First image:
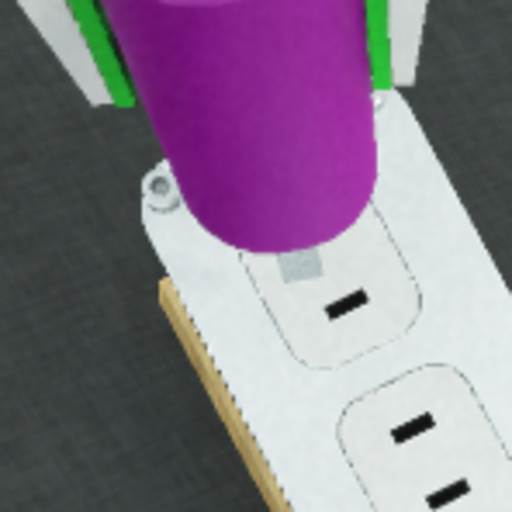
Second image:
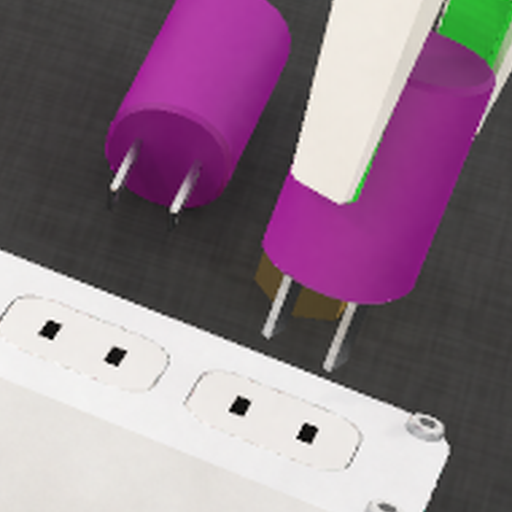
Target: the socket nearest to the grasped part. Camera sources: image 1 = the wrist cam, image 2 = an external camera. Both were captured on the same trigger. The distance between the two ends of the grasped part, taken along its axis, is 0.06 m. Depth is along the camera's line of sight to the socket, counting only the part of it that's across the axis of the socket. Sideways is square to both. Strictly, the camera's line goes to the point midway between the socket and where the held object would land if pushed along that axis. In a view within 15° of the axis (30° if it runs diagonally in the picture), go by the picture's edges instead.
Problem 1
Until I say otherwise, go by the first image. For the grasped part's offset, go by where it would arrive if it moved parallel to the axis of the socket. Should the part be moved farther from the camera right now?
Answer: Yes
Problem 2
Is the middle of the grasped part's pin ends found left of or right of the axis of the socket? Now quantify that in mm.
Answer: Left, 4.2 mm
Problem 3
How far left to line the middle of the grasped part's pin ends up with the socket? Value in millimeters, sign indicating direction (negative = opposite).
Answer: -4.2
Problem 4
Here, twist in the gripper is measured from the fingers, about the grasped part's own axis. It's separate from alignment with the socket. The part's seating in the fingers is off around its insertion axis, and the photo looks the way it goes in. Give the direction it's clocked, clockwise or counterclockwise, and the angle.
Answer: counterclockwise, 6°
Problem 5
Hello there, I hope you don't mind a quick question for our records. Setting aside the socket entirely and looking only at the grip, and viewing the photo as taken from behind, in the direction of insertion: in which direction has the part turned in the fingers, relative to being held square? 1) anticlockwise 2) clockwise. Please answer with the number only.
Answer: 1
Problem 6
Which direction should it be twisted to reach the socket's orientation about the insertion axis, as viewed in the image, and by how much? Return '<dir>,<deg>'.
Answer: counterclockwise,17
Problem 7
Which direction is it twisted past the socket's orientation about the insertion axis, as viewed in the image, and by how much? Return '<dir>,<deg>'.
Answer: clockwise,17
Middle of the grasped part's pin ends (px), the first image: (295, 237)
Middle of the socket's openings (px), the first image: (329, 271)
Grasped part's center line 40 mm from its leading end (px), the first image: (245, 32)
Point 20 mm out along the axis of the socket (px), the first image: (314, 198)
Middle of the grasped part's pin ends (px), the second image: (303, 349)
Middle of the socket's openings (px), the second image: (273, 419)
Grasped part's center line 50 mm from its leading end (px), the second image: (400, 105)
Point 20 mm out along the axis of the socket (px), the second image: (311, 325)
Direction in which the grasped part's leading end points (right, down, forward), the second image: [-0.20, 0.86, 0.48]
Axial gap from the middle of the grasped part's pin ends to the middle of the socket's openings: 13.1 mm
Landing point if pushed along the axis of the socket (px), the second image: (279, 410)
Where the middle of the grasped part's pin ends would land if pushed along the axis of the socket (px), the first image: (306, 282)
